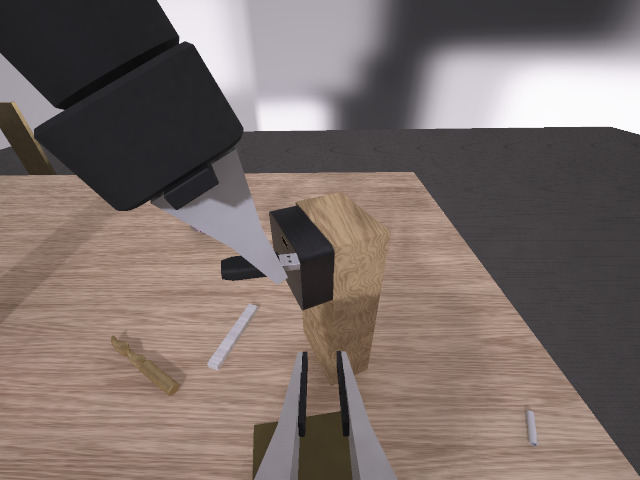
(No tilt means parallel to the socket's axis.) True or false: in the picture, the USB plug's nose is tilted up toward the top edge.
False
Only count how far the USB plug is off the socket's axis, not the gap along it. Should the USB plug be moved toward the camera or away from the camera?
away from the camera
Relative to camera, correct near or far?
Far
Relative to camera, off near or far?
Near
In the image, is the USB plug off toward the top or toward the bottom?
Bottom
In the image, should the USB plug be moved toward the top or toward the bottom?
Top
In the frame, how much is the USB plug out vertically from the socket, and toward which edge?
14.6 mm, toward the bottom edge
